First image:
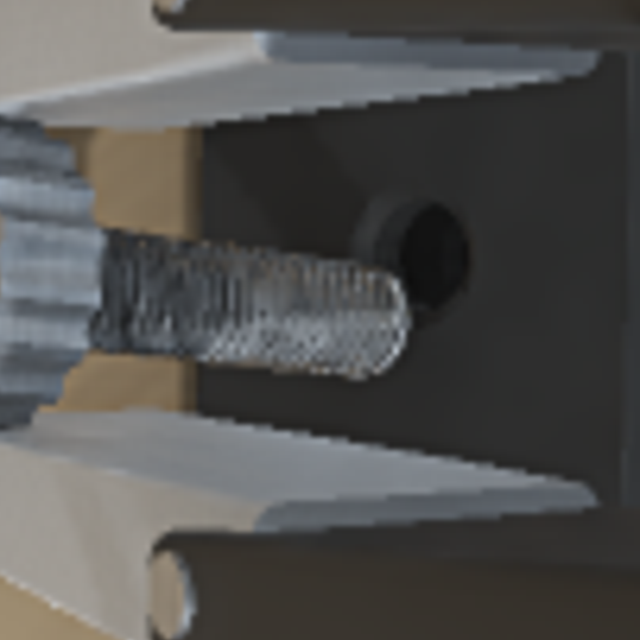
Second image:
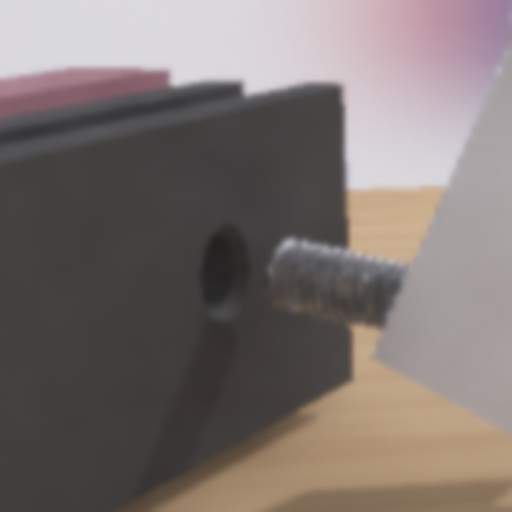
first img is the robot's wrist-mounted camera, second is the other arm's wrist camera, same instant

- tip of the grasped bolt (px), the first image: (368, 321)
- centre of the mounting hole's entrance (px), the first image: (411, 255)
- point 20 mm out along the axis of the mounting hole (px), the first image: (283, 249)
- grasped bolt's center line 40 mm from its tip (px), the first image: (20, 279)
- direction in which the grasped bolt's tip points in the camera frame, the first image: [0.78, 0.10, 0.61]
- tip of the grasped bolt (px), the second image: (283, 273)
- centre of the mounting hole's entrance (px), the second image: (225, 272)
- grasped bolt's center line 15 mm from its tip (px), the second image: (381, 294)
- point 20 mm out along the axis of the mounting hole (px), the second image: (364, 278)
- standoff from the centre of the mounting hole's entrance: 5 mm
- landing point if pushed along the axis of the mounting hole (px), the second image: (247, 272)
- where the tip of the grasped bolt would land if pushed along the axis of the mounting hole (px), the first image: (400, 321)
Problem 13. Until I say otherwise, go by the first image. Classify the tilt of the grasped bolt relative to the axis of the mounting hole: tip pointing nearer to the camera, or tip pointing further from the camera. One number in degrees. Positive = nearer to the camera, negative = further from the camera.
7.8
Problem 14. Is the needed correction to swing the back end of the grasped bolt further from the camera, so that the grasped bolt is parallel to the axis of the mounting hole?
no
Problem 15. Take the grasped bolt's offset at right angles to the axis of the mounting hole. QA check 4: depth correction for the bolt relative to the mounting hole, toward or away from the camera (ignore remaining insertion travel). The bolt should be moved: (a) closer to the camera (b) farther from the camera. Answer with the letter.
a
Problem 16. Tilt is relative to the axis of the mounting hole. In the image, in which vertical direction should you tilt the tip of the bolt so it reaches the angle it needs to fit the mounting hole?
Up
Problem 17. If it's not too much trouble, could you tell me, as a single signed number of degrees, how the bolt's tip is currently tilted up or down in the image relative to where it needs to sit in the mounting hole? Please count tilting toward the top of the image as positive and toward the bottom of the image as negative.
-4.4°
